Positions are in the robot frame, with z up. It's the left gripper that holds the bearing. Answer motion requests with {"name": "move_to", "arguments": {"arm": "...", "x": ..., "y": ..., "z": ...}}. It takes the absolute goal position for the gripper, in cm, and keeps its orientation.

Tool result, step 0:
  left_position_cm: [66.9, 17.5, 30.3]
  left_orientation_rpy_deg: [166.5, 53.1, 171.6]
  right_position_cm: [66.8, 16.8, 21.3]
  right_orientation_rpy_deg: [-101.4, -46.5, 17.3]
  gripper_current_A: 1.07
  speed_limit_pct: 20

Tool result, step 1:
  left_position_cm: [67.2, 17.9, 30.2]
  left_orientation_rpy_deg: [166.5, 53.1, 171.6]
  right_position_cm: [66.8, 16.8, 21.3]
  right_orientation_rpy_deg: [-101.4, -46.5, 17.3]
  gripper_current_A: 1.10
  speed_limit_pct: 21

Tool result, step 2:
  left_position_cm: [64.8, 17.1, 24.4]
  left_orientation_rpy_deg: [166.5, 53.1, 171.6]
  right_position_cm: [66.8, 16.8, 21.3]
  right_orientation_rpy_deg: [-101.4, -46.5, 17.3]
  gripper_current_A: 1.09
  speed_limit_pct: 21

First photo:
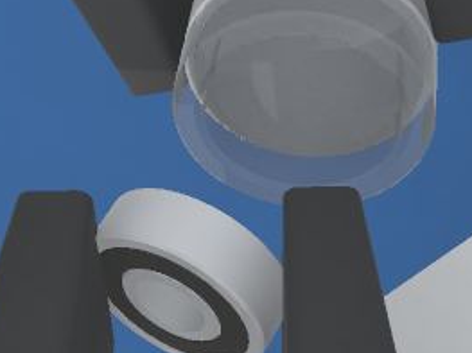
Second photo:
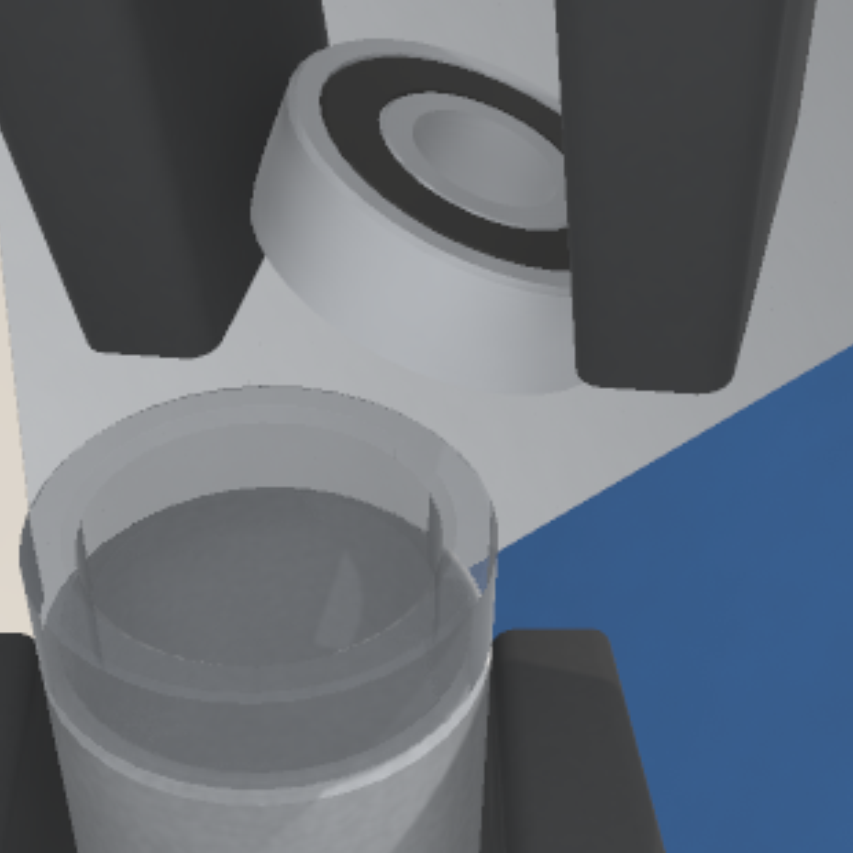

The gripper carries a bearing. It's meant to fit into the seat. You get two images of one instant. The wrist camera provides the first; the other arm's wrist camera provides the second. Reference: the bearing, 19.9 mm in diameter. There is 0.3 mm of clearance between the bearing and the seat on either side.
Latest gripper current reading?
1.09 A

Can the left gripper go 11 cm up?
{"name": "move_to", "arguments": {"arm": "left", "x": 64.8, "y": 17.1, "z": 35.4}}
